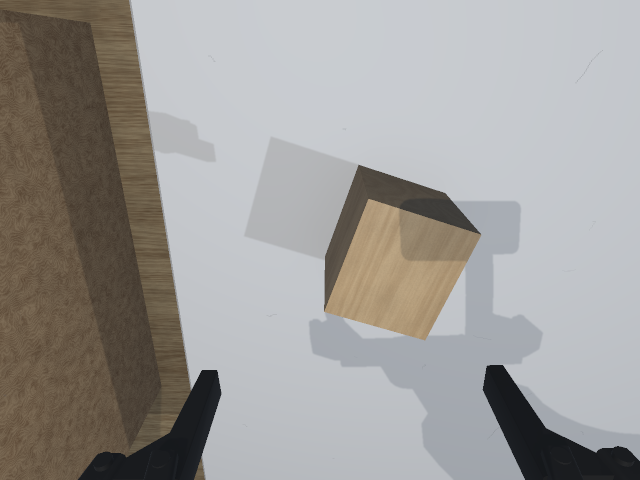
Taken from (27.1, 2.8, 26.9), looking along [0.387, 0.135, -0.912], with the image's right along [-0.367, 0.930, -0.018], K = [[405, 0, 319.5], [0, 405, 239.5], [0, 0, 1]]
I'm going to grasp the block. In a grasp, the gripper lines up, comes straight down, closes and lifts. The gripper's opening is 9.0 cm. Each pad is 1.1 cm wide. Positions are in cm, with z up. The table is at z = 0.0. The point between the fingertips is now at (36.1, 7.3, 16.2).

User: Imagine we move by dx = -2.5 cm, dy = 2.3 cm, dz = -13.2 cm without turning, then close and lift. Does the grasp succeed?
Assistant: Yes.
